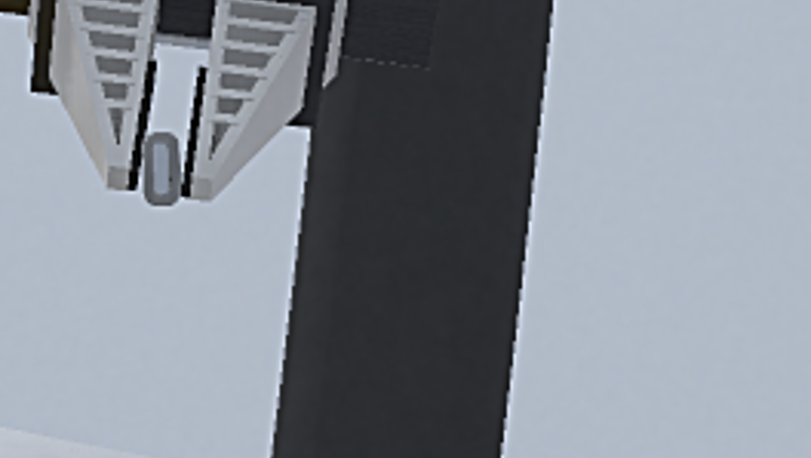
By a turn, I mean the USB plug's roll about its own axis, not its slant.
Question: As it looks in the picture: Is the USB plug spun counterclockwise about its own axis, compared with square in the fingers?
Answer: Yes
